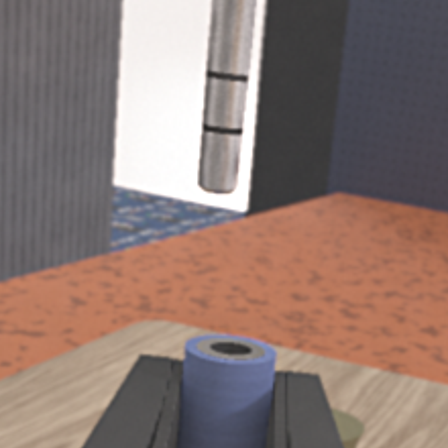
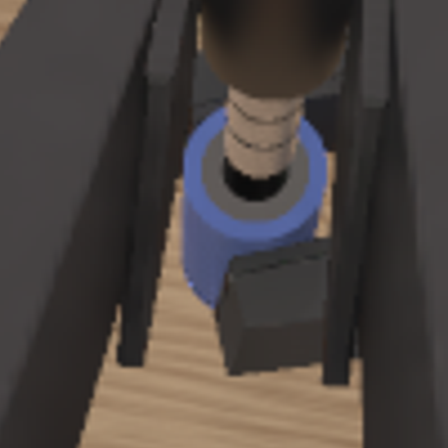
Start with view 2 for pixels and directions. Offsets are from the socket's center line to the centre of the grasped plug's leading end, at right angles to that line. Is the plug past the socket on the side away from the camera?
No
